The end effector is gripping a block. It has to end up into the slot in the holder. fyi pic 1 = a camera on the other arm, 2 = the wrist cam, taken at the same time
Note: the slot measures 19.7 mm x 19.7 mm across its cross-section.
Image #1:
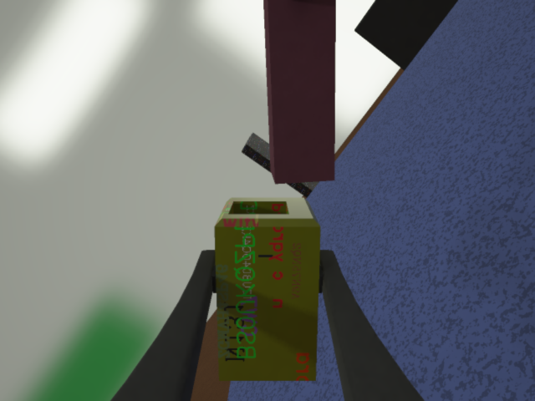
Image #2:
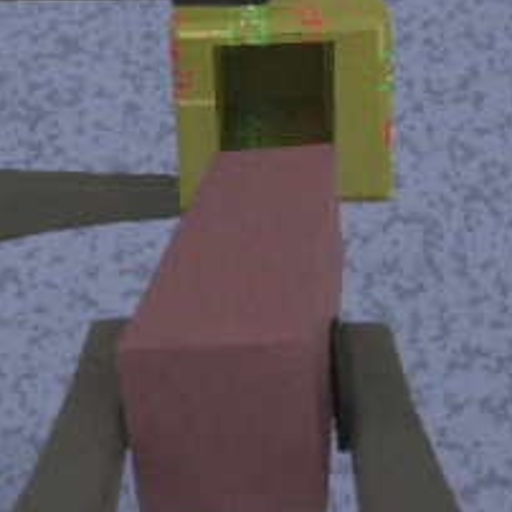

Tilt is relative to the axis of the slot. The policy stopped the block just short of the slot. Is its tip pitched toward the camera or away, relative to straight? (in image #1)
Its tip is pitched away from the camera.

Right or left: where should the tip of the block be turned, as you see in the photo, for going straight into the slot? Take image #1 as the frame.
left

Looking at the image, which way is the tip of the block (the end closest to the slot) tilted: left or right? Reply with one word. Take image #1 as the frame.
right

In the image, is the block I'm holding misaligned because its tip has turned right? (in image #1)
Yes

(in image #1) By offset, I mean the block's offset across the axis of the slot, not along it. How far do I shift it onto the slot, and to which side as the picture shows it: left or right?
14.1 mm to the left
